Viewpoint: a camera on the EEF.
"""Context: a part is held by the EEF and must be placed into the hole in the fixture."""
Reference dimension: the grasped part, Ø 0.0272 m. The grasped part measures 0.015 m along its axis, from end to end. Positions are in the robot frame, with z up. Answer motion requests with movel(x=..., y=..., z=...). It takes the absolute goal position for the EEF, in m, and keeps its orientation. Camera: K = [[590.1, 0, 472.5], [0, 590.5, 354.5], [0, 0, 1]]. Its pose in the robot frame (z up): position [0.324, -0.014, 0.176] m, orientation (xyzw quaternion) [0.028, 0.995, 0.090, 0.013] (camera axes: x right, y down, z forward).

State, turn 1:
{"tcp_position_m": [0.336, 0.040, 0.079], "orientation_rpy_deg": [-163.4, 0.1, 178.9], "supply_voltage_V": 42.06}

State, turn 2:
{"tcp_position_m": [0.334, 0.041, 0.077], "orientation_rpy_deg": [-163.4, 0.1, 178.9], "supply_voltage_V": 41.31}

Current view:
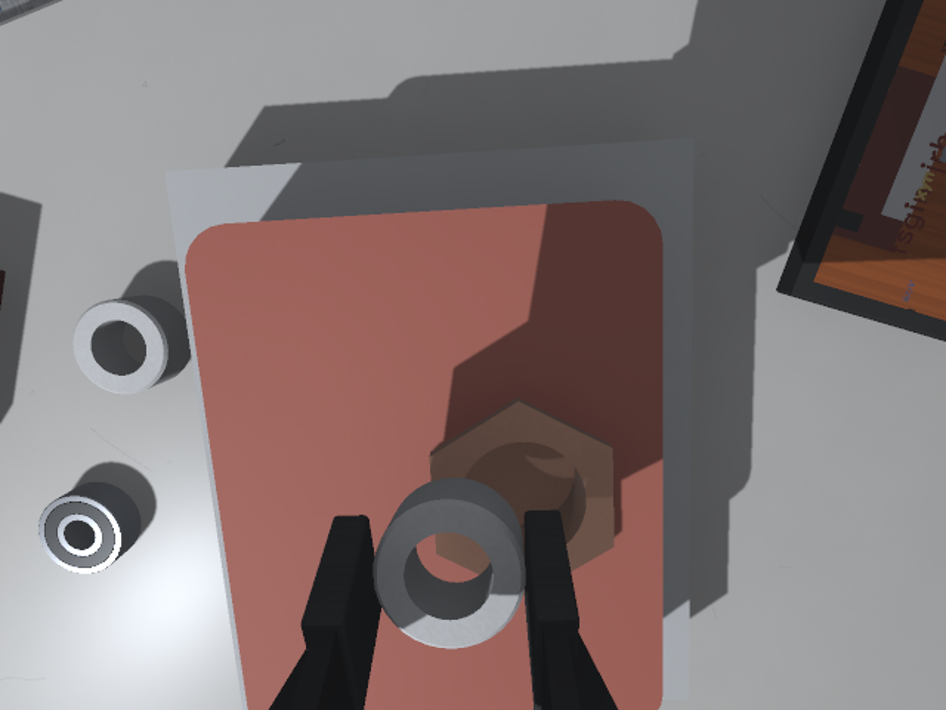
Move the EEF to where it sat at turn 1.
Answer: movel(x=0.336, y=0.040, z=0.079)
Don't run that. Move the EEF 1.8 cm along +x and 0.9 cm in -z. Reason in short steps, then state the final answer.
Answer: Now at [0.334, 0.041, 0.077]
Move by [0.018, 0.000, -0.009]
x: 0.334 + 0.018 = 0.352
y: 0.041 + 0.000 = 0.041
z: 0.077 - 0.009 = 0.068
Answer: movel(x=0.352, y=0.041, z=0.068)
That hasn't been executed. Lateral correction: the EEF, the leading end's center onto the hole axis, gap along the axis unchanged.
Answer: movel(x=0.320, y=0.038, z=0.077)
